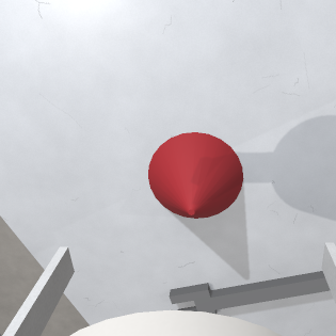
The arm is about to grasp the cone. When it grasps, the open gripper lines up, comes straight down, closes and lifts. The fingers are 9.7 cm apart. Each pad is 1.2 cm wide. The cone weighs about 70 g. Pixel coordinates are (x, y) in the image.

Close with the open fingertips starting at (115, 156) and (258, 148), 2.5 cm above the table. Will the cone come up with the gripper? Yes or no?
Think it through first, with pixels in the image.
Way in: clear.
Between the pads: nothing. They close 0.5 cm to the side of it.
Answer: No
